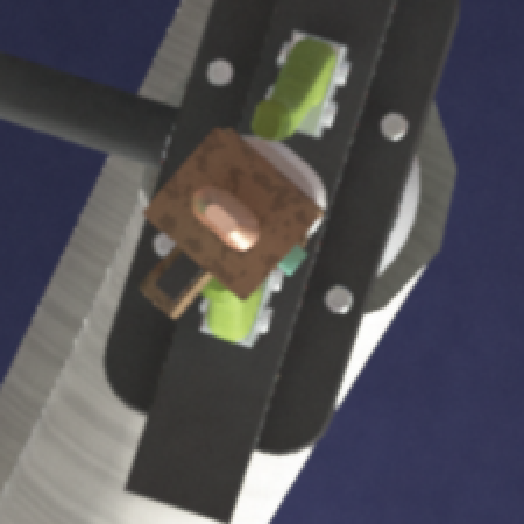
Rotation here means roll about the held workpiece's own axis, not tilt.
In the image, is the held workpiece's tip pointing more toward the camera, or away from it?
toward
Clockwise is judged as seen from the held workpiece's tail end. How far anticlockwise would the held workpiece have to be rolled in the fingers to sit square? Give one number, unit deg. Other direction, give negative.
-24
